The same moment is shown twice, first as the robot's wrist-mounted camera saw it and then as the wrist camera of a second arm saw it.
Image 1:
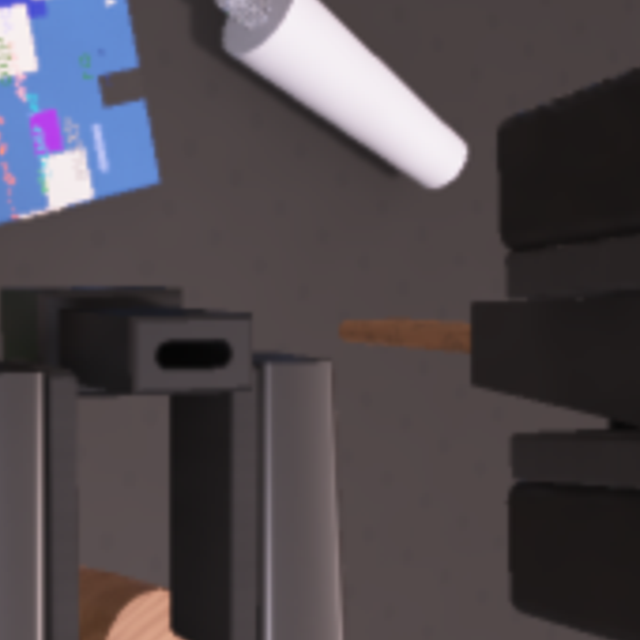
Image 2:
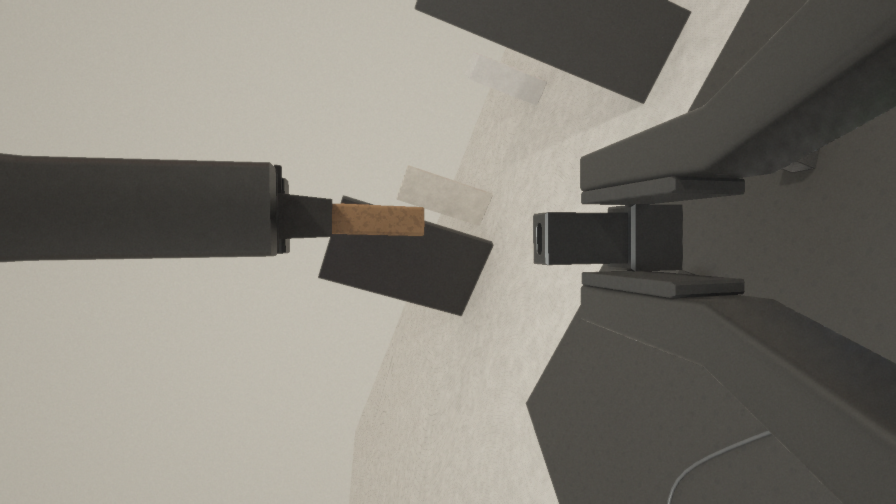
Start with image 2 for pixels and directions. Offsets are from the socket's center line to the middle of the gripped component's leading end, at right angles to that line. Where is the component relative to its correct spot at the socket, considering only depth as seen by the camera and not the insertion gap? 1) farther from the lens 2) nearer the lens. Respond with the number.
1
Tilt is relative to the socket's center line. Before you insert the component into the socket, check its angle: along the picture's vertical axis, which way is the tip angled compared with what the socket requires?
Down
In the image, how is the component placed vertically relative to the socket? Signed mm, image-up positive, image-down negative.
+3 mm
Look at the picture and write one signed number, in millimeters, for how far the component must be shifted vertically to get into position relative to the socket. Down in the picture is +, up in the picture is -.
+3 mm
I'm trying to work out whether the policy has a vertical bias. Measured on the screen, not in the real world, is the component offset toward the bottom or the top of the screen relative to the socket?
Top
